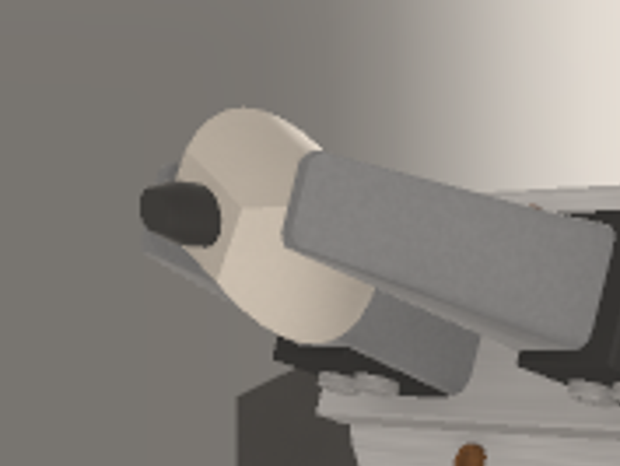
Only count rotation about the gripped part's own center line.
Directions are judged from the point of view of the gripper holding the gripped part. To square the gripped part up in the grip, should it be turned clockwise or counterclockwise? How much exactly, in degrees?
clockwise, 29°
